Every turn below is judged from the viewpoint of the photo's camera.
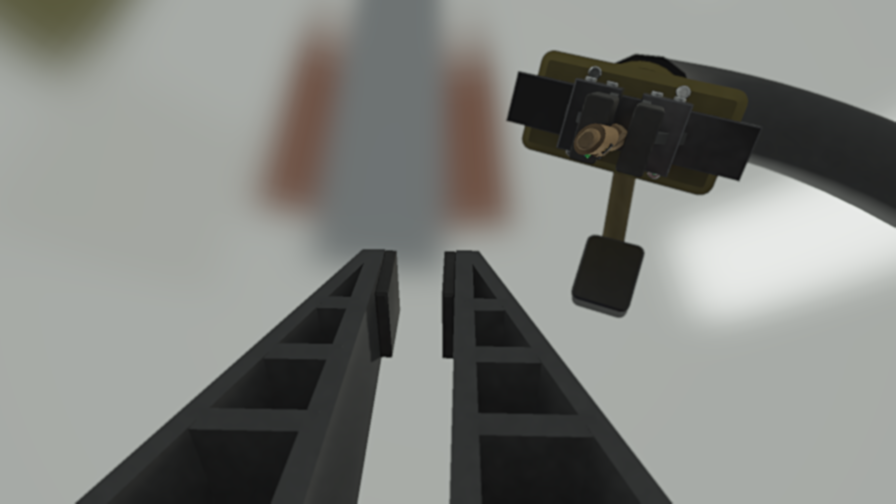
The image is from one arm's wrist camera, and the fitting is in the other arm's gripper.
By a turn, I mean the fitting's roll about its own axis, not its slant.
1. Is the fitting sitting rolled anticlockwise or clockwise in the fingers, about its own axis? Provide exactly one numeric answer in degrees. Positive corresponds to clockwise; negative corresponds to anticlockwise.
31
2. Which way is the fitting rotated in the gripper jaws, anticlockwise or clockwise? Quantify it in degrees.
clockwise, 31°
